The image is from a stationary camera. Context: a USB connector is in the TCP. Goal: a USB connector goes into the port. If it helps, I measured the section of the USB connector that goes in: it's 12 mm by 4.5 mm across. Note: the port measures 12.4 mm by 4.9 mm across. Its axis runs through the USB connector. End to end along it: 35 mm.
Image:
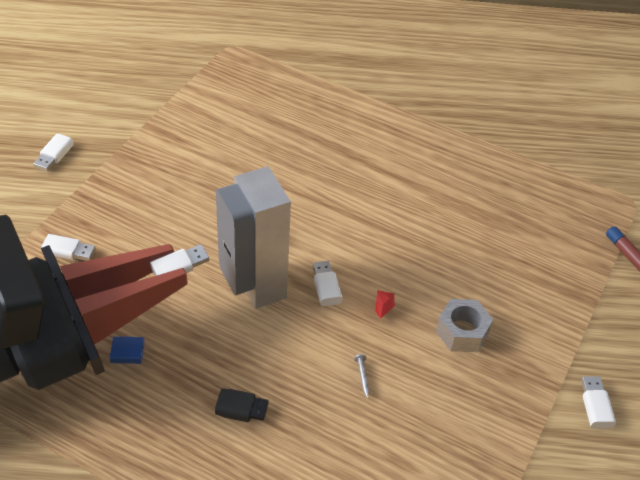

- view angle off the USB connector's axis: 80.0°
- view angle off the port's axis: 76.7°
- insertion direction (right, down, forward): [0.90, -0.30, 0.33]
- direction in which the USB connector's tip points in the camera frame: [0.88, -0.38, 0.29]
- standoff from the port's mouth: 14.8 mm
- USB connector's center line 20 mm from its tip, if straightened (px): [176, 261]
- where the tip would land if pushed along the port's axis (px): [226, 245]

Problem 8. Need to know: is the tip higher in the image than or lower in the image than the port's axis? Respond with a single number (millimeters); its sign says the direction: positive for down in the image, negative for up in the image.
-3.0

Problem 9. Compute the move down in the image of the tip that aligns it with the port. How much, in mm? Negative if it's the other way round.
3.0

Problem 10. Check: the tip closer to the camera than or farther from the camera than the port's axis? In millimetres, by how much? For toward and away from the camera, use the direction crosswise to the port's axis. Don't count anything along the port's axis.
Hard to tell from this view: probably between 7.0 mm closer and 5.0 mm farther. A closer look or another angle would help.

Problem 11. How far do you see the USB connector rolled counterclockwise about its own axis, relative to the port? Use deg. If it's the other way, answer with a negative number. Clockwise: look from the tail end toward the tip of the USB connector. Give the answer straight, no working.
-4.7

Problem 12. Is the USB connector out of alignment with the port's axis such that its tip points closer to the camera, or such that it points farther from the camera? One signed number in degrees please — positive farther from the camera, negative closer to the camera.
-2.0

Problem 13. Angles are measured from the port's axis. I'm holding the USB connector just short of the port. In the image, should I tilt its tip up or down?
Down

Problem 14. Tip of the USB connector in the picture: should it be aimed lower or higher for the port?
lower
